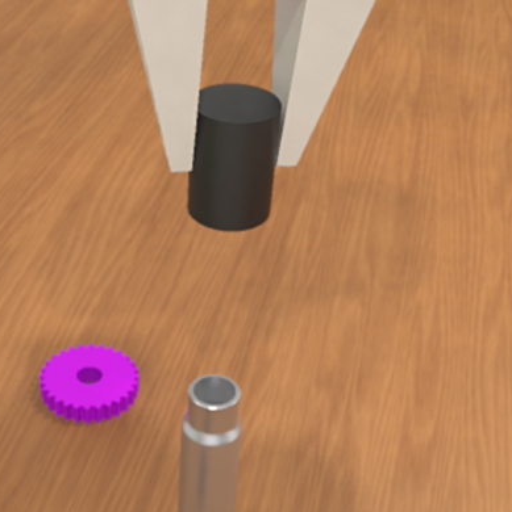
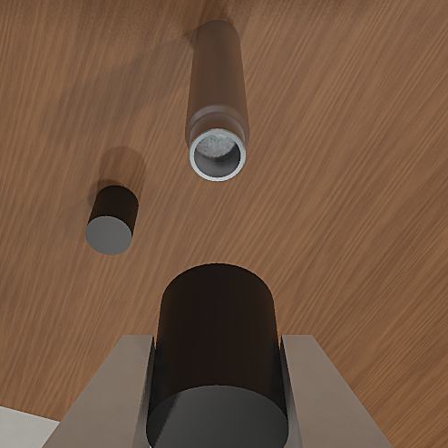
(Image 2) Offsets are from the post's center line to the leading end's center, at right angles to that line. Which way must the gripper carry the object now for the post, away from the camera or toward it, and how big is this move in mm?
Toward the camera, 0.9 mm.
